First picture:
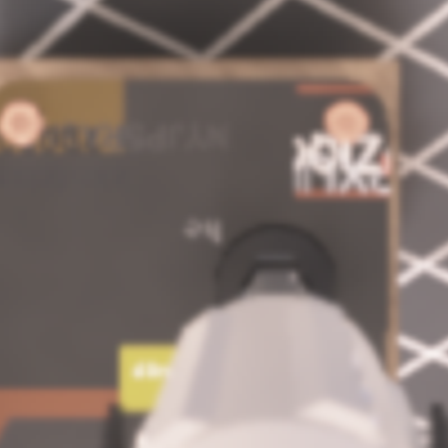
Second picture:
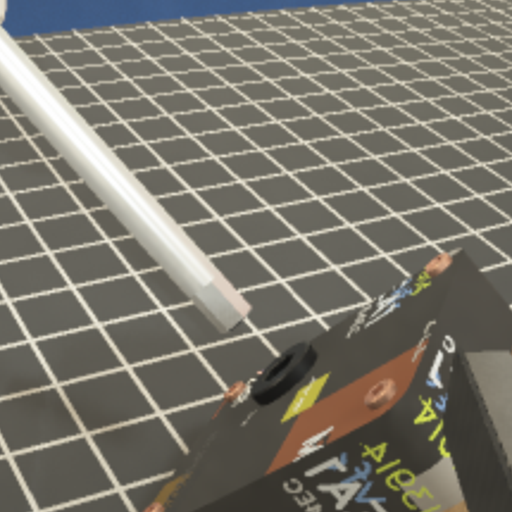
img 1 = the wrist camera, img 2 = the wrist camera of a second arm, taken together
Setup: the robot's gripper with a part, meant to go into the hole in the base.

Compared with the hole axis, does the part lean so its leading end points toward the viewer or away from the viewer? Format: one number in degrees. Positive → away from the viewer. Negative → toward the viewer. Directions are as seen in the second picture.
0.0
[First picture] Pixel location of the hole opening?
(276, 287)
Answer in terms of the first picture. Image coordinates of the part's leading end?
(276, 299)
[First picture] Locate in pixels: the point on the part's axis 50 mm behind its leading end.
(276, 356)
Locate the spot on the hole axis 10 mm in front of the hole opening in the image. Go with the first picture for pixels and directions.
(276, 295)
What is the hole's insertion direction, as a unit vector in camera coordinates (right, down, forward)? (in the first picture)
[0.00, -0.04, 1.00]
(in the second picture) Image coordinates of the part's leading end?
(237, 322)
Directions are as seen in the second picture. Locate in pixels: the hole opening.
(278, 367)
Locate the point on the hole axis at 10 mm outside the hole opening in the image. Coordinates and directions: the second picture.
(244, 330)
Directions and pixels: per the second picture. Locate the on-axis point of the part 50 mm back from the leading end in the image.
(66, 130)
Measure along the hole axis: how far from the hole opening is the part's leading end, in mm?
12.2 mm
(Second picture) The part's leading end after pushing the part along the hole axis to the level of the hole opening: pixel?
(278, 367)
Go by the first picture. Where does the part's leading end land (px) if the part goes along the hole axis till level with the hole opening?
(276, 288)
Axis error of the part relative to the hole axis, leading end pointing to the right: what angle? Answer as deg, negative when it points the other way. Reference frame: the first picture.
0.0
